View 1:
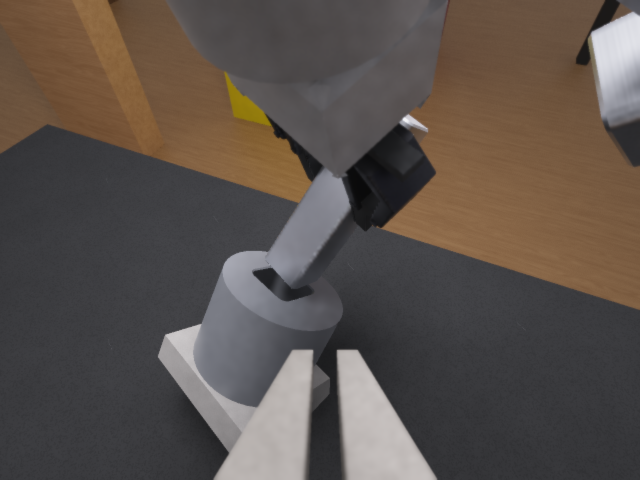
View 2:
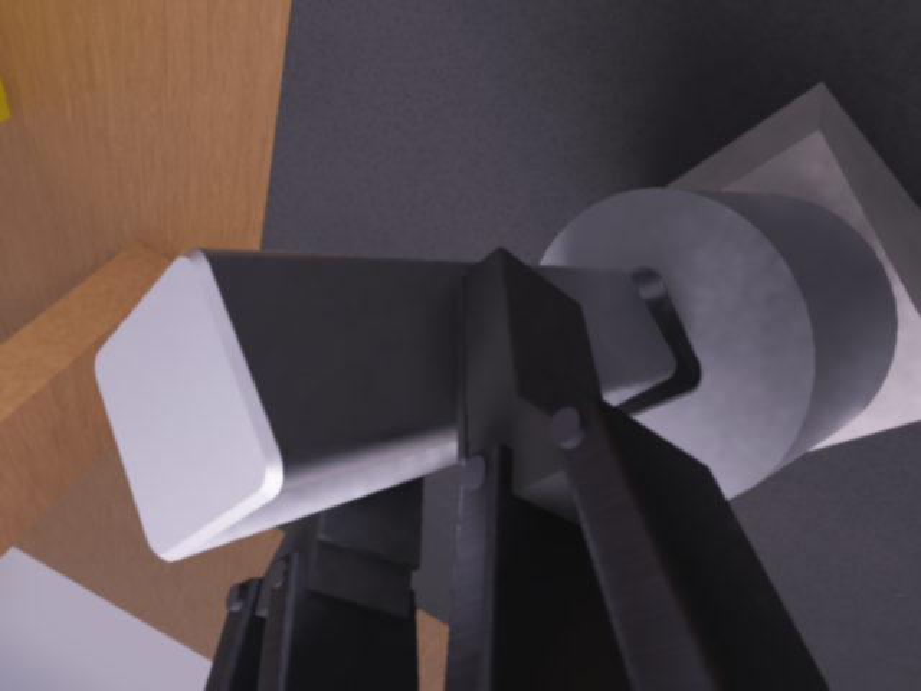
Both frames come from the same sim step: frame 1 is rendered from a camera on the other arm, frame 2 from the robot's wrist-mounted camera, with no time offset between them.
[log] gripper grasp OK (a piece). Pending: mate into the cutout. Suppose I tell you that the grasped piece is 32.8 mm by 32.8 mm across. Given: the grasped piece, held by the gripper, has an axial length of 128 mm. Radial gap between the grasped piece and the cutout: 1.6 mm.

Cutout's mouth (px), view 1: (283, 281)
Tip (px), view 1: (291, 269)
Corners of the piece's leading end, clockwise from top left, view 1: (263, 258), (290, 252), (317, 280), (292, 289)
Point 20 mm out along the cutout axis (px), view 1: (294, 258)
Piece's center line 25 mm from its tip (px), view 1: (308, 244)
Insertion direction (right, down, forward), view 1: [-0.40, 0.84, 0.36]
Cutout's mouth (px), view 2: (626, 347)
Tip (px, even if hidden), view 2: (603, 344)
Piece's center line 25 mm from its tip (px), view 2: (560, 351)
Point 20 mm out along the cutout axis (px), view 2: (585, 357)
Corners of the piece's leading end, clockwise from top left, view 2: (538, 322), (623, 268), (677, 368), (585, 416)
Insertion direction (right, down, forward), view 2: [0.72, -0.13, 0.68]
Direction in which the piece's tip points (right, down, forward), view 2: [0.60, -0.07, 0.79]
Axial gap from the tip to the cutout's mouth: 10 mm
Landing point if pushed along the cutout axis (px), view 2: (624, 339)
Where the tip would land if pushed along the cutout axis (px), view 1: (286, 281)
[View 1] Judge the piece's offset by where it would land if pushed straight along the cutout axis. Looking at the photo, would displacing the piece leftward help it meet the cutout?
Yes
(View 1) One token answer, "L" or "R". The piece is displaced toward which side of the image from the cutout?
R
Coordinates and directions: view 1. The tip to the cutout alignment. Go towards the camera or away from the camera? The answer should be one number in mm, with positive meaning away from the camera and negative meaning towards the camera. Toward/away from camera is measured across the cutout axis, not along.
-2
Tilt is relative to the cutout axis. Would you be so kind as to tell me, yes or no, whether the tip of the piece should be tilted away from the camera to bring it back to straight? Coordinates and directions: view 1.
No
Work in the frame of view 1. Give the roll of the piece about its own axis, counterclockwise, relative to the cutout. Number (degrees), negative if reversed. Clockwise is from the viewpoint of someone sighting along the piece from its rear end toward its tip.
4
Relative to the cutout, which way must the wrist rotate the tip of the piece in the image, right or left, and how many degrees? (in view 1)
Right, 8 degrees
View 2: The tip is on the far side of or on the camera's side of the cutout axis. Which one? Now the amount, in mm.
0 mm
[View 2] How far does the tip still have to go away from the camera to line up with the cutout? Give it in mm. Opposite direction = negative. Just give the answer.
0
